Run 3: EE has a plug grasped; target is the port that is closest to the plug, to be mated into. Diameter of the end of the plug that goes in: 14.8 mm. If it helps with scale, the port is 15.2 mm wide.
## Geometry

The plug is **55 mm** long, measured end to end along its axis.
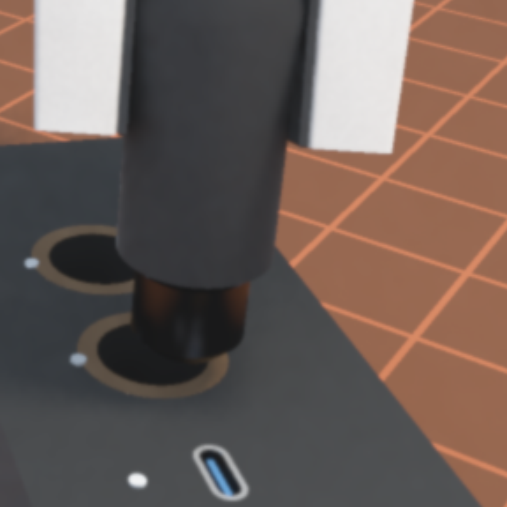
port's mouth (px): [152, 353]
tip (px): [185, 341]
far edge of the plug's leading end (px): [187, 320]
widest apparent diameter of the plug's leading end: 79 px
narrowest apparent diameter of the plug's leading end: 42 px
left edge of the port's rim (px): [96, 346]
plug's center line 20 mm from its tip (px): [198, 206]
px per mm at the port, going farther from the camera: 4.2
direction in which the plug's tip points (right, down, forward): [-0.03, 0.91, 0.42]
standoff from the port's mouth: 0.45 cm
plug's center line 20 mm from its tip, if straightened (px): [200, 207]
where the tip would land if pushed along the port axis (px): [182, 369]
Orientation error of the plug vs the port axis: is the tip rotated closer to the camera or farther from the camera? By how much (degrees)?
1° closer
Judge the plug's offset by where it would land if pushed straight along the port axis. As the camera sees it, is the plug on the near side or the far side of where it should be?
the near side
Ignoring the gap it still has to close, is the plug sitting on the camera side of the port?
Yes
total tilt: 1°
